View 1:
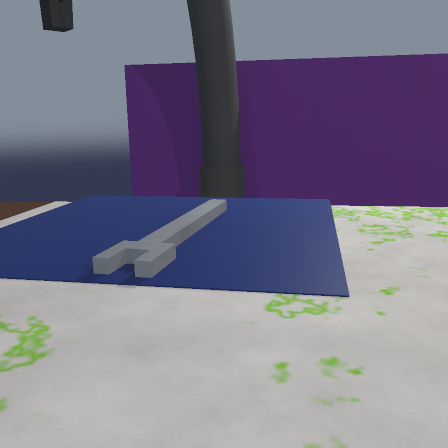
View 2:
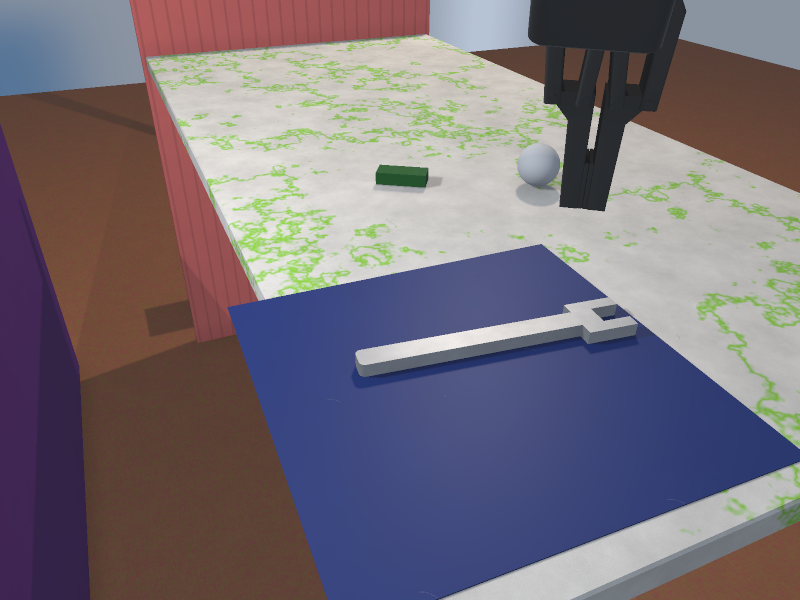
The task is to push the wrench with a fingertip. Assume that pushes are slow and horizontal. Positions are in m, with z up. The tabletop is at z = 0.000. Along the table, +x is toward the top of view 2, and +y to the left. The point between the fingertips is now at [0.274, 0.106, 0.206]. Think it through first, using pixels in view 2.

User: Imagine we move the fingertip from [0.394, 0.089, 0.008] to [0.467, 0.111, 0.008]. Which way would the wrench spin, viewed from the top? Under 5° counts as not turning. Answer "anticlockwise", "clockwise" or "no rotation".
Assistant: Center of mass: [509, 336]
Path: [532, 356] to [496, 309]
Looking along the push, its line passes 0.005 m right of the center of mass.
Pushing on the right turns it counterclockwise.
Answer: anticlockwise
